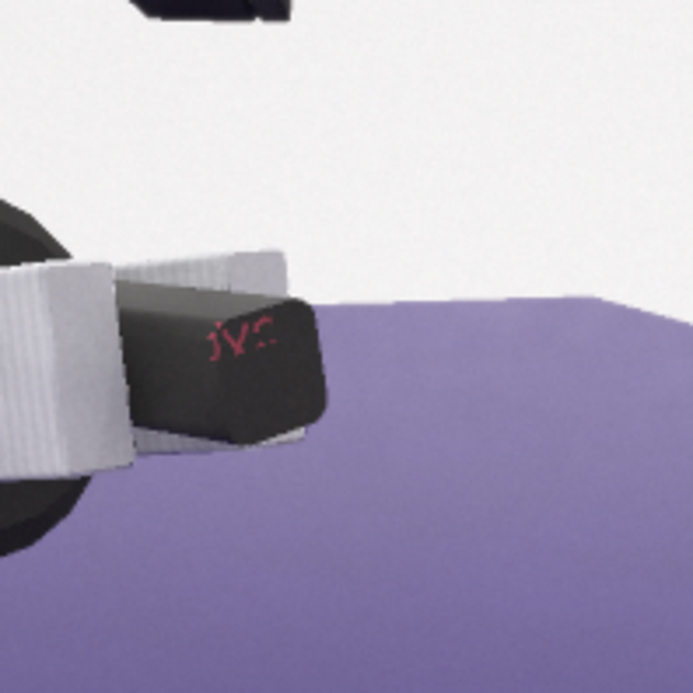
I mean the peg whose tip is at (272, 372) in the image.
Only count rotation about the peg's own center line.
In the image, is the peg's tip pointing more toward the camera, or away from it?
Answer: Toward
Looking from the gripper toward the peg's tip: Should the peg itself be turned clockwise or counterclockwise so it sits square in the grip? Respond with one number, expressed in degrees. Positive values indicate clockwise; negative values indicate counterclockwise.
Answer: -10
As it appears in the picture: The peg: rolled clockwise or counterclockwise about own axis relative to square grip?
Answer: Counterclockwise
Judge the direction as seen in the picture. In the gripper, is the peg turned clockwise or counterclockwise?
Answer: Counterclockwise
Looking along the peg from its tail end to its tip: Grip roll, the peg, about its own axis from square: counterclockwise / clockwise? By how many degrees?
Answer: 10° clockwise
